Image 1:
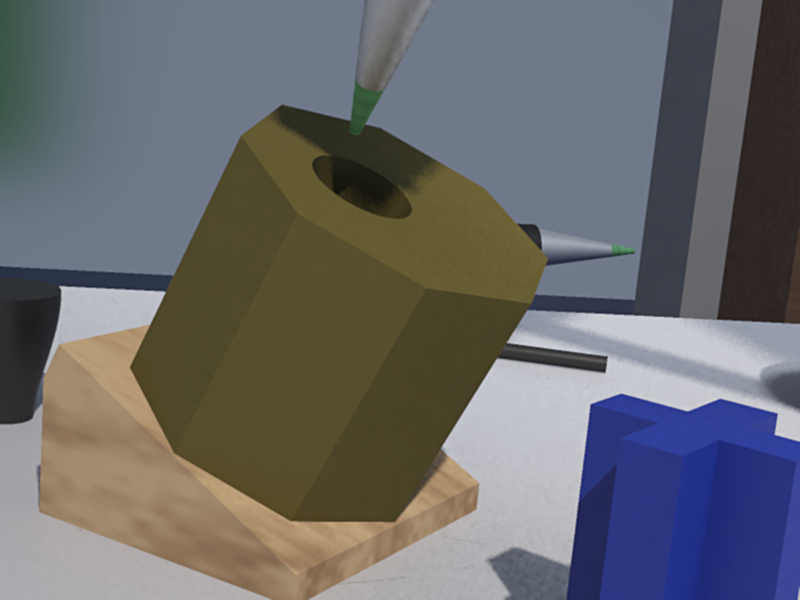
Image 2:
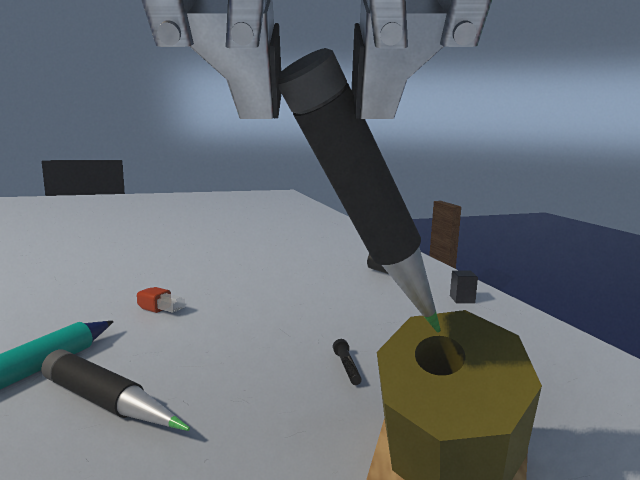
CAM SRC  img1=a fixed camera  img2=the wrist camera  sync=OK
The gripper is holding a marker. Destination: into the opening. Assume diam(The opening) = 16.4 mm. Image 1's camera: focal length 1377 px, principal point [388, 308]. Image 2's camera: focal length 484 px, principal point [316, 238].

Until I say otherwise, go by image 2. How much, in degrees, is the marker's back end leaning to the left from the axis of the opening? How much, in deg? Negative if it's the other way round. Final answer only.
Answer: +19.3

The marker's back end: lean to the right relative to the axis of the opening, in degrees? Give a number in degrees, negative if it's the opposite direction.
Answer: -19.3

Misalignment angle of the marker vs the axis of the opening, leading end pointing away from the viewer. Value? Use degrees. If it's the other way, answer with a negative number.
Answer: -1.8

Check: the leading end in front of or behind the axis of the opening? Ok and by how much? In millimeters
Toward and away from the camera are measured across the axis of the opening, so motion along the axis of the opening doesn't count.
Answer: Behind, 4.8 mm

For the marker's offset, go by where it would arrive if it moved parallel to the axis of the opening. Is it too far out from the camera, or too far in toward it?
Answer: Too far out from the camera, 4.8 mm.
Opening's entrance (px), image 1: [362, 186]
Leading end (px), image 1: [354, 131]
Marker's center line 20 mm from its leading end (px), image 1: [391, 18]
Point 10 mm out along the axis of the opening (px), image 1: [393, 129]
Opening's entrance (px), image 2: [439, 354]
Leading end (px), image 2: [438, 330]
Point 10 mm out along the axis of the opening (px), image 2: [439, 335]
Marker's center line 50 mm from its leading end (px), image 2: [378, 213]
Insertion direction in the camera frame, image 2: [0.15, 0.78, 0.61]
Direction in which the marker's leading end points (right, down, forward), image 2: [0.46, 0.75, 0.47]
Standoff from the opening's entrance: 6.5 mm
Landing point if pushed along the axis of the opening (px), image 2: [438, 343]
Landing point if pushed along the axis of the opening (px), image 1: [335, 169]

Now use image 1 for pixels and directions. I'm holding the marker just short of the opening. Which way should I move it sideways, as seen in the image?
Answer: Right.

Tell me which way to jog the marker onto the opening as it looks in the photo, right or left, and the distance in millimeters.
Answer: Right, 4.7 millimeters

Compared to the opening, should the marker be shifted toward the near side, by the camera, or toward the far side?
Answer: Toward the near side, 1.1 mm.
